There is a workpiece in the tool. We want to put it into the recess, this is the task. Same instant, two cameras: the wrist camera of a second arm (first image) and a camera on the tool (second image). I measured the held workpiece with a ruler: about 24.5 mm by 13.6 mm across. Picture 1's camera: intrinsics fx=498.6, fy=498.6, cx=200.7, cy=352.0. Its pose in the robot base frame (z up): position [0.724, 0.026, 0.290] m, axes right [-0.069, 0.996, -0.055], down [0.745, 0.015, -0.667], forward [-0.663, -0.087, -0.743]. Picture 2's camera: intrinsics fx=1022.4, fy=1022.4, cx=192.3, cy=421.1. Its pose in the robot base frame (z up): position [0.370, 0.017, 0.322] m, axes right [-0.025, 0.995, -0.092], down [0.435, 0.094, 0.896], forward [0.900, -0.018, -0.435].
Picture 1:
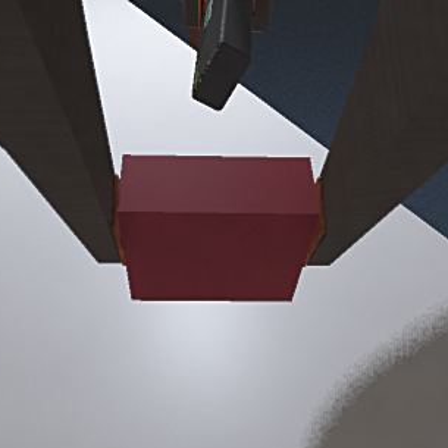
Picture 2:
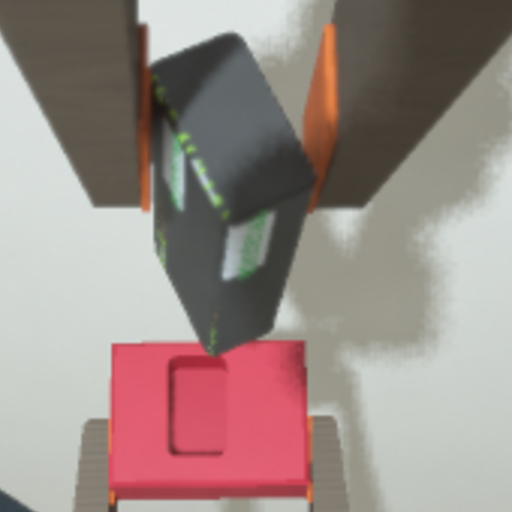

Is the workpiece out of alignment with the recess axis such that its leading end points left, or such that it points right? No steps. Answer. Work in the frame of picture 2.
Left
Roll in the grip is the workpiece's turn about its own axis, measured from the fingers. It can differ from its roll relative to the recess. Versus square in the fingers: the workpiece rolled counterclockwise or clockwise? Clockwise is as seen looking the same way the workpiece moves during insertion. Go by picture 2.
Counterclockwise
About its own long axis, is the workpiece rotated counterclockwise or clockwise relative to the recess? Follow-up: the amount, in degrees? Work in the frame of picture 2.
Counterclockwise, 25 degrees
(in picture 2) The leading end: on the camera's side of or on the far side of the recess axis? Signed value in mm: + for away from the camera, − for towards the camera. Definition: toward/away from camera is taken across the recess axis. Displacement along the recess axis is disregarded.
2.9
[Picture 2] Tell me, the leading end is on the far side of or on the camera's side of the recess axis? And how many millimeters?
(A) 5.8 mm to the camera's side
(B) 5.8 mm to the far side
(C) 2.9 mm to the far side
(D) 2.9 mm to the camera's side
C
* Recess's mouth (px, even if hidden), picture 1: (204, 209)
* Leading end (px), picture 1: (220, 79)
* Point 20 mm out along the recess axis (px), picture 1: (203, 162)
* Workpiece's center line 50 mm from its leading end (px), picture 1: (226, 8)
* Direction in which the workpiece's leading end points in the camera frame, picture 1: [-0.07, 0.87, -0.49]
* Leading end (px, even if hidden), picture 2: (213, 287)
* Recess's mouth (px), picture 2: (197, 405)
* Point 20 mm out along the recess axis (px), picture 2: (192, 383)
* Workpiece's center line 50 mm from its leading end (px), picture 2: (228, 149)
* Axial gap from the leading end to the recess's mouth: 70.1 mm
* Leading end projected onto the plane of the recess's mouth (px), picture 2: (224, 389)
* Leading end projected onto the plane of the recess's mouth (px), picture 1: (226, 219)
